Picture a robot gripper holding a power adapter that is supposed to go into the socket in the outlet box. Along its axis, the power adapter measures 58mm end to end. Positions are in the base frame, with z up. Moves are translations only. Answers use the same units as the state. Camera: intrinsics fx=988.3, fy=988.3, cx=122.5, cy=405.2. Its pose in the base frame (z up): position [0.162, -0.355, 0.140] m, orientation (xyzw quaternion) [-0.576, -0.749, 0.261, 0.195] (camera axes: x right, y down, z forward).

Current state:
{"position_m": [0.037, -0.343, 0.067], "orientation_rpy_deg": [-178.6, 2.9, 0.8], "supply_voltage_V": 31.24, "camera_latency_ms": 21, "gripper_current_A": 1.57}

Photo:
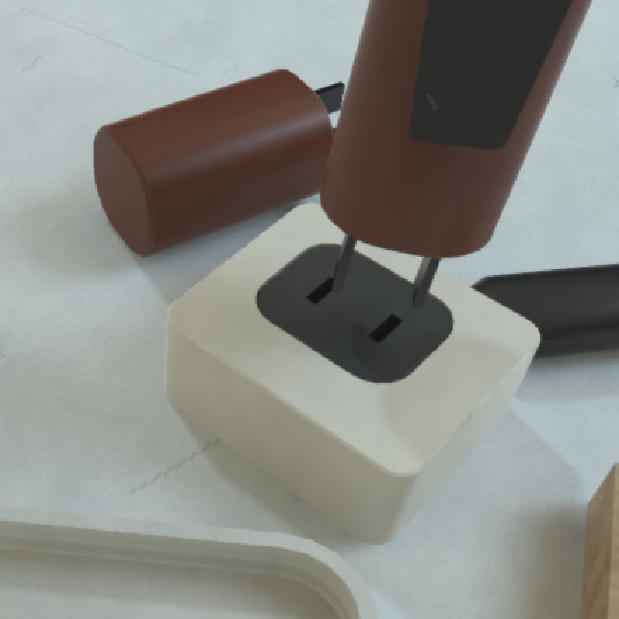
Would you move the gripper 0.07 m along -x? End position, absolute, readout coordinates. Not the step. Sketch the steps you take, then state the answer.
Now at [0.037, -0.343, 0.067]
Move by [-0.070, 0.000, 0.000]
x: 0.037 - 0.070 = -0.033
y: -0.343 + 0.000 = -0.343
z: 0.067 + 0.000 = 0.067
So: [-0.033, -0.343, 0.067]

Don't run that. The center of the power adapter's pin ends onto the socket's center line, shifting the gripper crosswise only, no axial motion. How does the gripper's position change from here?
[-0.002, -0.003, 0.000]
